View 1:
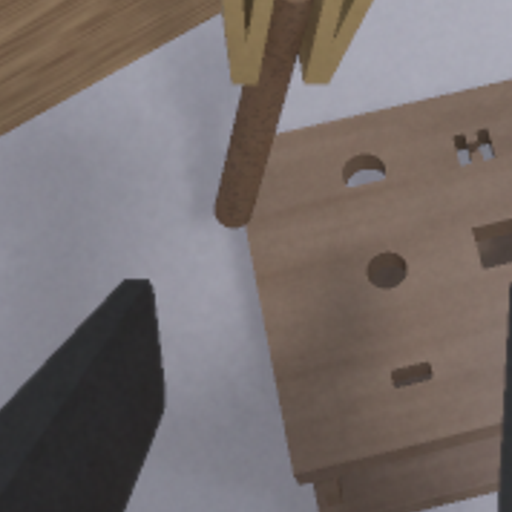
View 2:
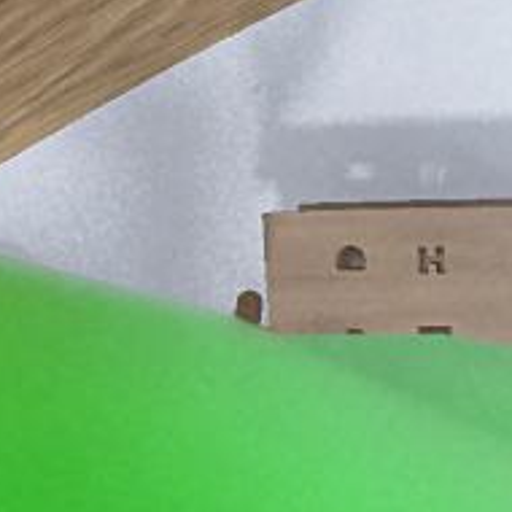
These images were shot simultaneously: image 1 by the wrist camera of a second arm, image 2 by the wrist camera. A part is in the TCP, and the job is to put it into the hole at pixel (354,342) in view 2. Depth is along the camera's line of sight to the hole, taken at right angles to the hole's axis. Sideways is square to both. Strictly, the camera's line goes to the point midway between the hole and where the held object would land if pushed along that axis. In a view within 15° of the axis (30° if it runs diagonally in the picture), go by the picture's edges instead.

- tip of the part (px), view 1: (232, 211)
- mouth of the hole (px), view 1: (387, 270)
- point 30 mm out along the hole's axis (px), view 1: (364, 186)
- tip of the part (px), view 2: (250, 302)
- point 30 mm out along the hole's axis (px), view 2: (319, 369)
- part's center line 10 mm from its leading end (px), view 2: (247, 314)
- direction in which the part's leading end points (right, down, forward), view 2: [0.00, -0.34, 0.94]
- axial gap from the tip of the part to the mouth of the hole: 11.4 mm
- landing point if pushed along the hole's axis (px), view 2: (265, 295)
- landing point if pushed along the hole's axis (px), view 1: (246, 242)

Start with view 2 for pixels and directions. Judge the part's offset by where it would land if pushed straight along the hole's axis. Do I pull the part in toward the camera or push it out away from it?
Pull it in toward the camera, 14.2 mm.

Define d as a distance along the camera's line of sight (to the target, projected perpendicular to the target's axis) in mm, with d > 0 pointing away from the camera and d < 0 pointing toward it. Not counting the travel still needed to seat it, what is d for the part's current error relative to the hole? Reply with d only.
14.2

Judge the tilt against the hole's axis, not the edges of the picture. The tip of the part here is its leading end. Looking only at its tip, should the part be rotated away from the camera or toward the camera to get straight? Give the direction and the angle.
Toward the camera, 12°

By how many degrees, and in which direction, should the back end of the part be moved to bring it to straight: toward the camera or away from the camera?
12°, away from the camera

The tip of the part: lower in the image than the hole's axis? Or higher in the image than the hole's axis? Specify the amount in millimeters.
22.4 mm higher

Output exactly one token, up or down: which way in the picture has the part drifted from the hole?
up

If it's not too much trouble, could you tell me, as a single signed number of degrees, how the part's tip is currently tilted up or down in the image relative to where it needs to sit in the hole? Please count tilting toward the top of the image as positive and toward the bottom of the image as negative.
+15°

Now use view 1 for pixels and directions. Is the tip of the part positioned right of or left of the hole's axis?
left

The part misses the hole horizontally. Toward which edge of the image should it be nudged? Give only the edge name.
right
